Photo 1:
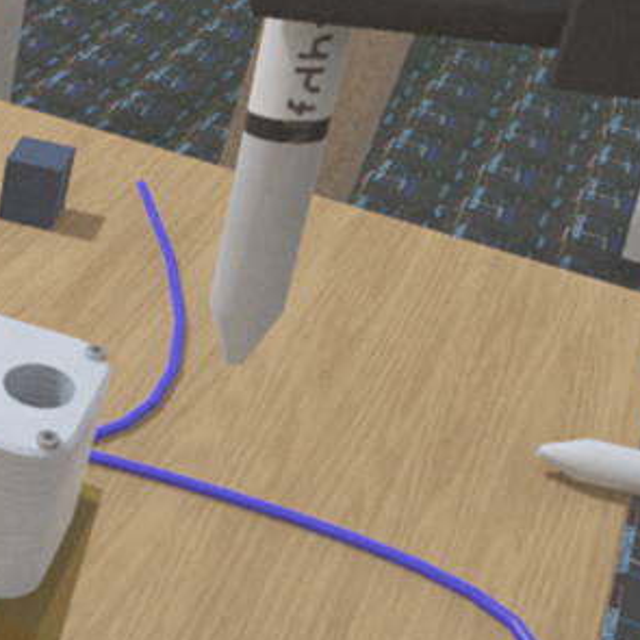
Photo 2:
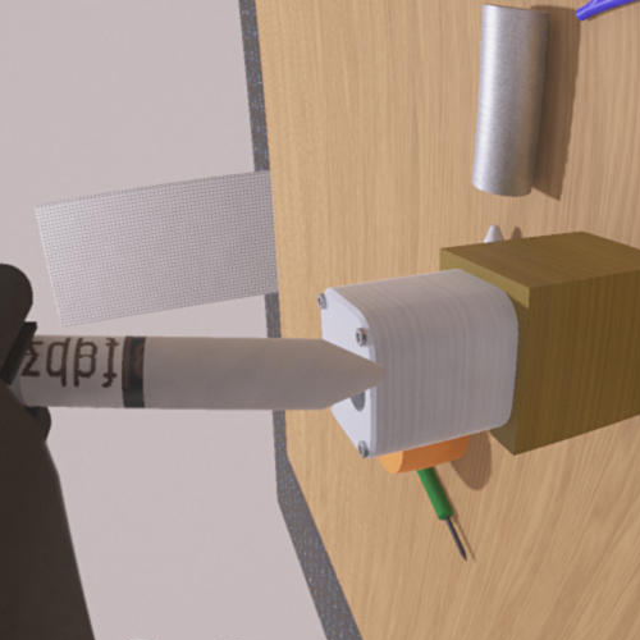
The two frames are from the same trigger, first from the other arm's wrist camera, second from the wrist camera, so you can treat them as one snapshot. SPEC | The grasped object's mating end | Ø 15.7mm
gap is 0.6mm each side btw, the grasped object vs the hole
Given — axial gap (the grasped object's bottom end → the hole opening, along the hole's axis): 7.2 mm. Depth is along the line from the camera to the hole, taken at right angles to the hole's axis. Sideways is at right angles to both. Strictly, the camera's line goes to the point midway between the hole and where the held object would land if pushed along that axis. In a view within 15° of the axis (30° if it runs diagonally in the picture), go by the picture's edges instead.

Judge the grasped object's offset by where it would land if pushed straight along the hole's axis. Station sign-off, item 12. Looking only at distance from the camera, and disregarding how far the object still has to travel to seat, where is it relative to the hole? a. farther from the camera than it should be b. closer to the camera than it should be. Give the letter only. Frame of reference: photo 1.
a
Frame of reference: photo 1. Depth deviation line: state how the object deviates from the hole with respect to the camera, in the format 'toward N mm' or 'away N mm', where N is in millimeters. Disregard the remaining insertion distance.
away 17.0 mm
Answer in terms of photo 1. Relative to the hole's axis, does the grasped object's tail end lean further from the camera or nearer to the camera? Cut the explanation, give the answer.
further
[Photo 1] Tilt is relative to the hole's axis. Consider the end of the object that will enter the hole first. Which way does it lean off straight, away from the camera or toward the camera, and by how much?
Toward the camera, 9°
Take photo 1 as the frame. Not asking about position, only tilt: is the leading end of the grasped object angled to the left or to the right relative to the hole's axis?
right
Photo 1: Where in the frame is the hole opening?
(39, 385)
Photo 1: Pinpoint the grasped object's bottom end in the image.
(234, 362)
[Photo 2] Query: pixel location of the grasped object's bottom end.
(382, 374)
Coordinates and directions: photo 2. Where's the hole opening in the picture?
(355, 383)
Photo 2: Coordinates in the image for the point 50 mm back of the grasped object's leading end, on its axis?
(156, 372)
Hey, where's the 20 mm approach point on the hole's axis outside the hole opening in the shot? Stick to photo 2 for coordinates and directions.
(290, 396)
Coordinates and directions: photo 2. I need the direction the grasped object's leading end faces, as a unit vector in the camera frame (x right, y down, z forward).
[1.00, 0.01, 0.03]
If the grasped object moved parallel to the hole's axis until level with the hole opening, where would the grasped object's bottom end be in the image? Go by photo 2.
(411, 368)
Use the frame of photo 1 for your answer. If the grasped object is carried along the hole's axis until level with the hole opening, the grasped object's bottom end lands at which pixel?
(225, 386)
